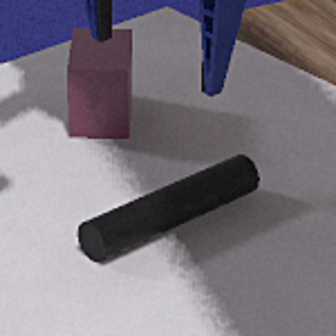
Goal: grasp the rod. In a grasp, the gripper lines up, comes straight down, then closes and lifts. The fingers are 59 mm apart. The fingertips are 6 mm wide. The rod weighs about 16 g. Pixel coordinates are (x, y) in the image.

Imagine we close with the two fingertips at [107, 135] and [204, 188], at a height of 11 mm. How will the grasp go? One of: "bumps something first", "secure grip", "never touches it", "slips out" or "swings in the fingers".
bumps something first
